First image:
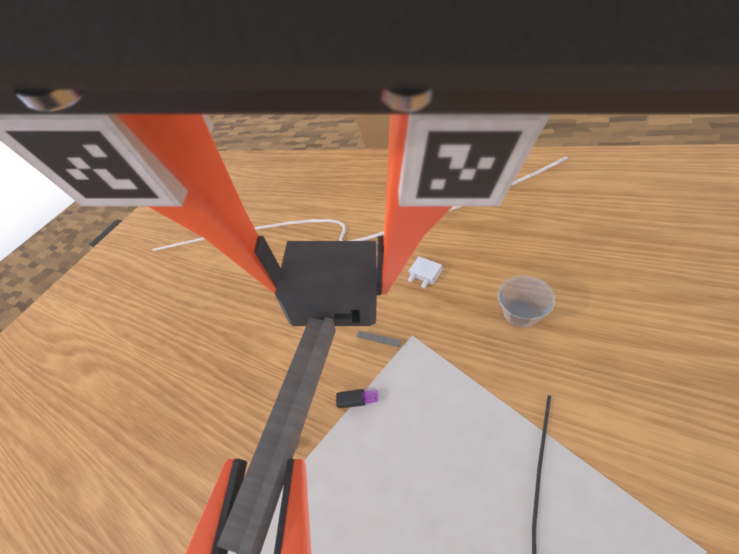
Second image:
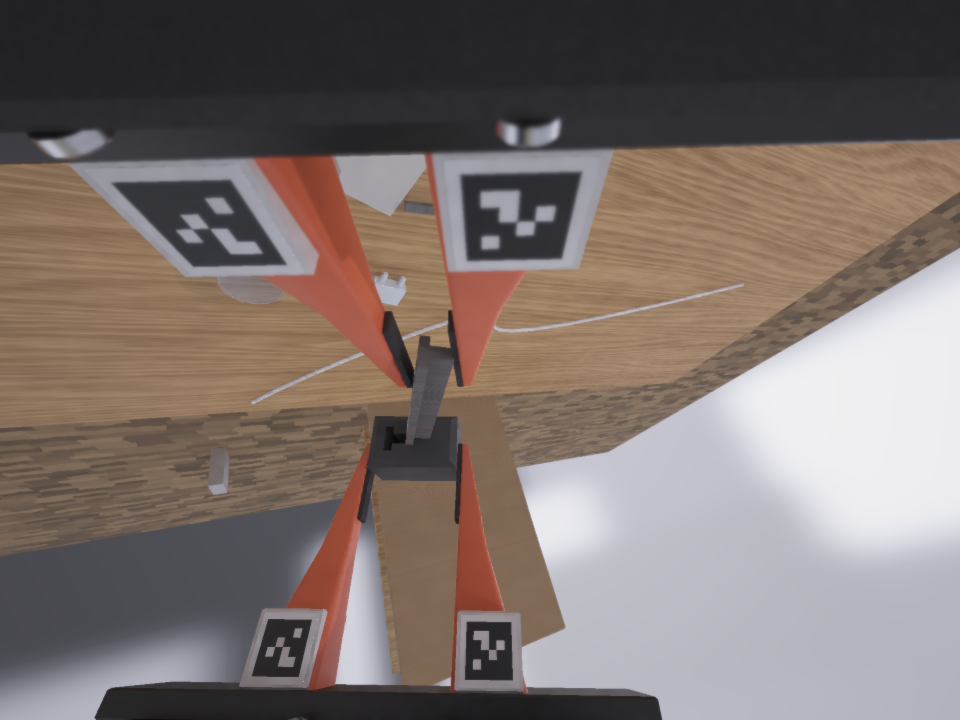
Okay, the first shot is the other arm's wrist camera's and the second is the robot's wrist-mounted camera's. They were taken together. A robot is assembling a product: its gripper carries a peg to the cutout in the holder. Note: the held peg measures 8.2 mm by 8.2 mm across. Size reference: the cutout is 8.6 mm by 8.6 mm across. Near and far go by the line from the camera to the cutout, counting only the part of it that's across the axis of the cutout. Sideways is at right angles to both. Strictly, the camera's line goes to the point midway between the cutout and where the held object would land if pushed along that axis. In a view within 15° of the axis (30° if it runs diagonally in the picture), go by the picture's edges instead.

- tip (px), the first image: (322, 322)
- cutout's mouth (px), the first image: (346, 316)
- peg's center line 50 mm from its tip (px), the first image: (250, 515)
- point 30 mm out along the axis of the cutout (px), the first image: (341, 417)
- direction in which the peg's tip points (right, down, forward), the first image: [0.24, -0.79, 0.56]
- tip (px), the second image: (418, 433)
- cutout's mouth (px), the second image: (396, 438)
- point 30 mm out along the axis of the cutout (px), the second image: (373, 405)
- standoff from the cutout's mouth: 2 mm
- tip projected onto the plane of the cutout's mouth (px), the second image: (419, 435)
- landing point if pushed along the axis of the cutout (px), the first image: (322, 318)
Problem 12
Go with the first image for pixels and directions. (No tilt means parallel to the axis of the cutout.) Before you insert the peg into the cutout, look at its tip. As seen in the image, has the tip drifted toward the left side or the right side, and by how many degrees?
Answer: The right side, 13 degrees
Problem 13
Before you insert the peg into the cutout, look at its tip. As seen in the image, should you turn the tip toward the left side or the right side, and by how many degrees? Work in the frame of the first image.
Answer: The left side, 13 degrees
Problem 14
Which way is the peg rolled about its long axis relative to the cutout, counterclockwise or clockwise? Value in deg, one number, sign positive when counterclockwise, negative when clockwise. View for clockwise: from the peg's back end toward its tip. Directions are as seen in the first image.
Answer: 1
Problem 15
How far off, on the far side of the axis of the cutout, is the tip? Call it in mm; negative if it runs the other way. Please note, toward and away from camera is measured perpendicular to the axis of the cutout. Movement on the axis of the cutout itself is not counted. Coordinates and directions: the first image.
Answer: 2
